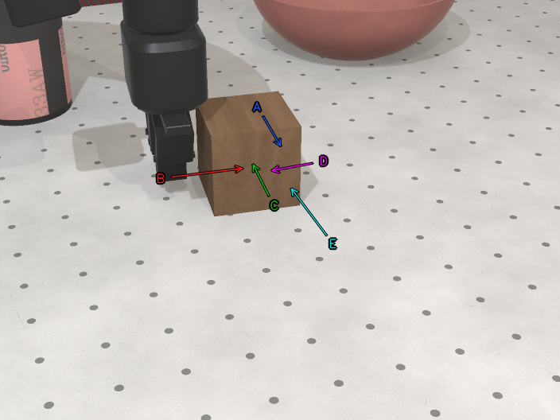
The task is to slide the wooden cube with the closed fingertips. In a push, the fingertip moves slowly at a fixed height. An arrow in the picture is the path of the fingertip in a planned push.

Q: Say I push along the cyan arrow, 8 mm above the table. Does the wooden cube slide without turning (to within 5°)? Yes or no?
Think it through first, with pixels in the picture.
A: The push goes from (326, 235) to (291, 188).
In the picture, it goes mostly up.
The center of mass is at (247, 152). Projected to the push's height, it's at (247, 178).
The push's line passes right of the center of mass.
Pushing up, right of the center of mass, turns it counterclockwise.
Answer: No
